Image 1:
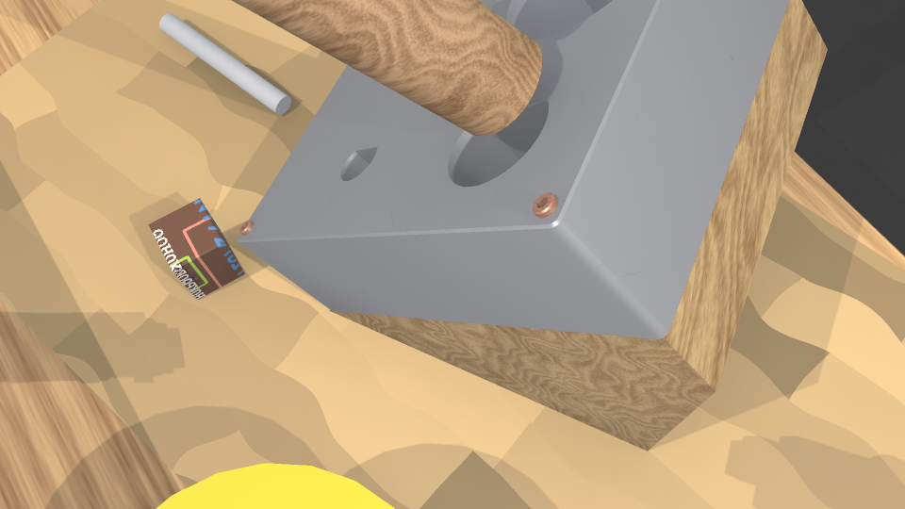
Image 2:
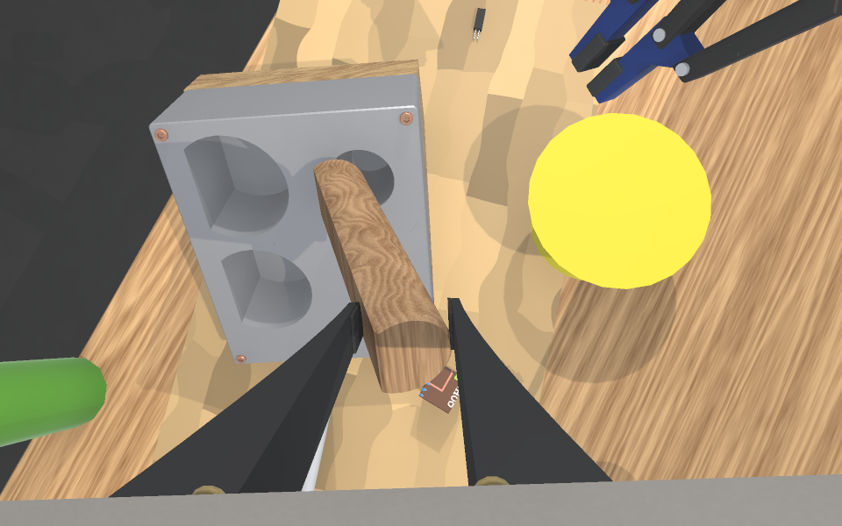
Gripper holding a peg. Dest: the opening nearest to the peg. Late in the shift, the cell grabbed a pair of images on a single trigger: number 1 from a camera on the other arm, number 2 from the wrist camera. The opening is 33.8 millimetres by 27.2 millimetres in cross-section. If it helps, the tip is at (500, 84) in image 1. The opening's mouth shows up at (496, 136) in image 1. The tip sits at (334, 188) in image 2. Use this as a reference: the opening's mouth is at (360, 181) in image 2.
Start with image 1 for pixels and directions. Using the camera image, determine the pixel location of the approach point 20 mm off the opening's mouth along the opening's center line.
(449, 86)
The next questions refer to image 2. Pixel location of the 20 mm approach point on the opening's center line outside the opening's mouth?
(357, 200)
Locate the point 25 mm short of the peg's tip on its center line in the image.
(343, 210)
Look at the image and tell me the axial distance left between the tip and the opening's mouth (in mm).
7.0 mm
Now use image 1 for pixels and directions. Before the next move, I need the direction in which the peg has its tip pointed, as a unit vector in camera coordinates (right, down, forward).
[0.71, 0.29, 0.64]
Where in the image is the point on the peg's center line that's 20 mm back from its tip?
(447, 51)
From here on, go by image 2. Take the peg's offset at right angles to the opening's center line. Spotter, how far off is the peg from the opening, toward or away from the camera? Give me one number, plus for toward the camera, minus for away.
-3.5 mm
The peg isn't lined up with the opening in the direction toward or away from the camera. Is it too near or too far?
Too far
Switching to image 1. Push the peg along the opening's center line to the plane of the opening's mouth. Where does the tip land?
(515, 102)
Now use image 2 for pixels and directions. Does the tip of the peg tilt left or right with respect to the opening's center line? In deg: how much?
left, 15.7°
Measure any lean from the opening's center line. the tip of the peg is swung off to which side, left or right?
left
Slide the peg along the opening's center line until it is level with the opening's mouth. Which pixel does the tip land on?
(336, 181)
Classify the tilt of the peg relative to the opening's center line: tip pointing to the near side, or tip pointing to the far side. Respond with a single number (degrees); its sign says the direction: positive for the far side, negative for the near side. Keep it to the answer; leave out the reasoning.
7.5
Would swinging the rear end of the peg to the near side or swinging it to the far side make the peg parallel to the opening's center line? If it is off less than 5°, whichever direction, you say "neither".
far side
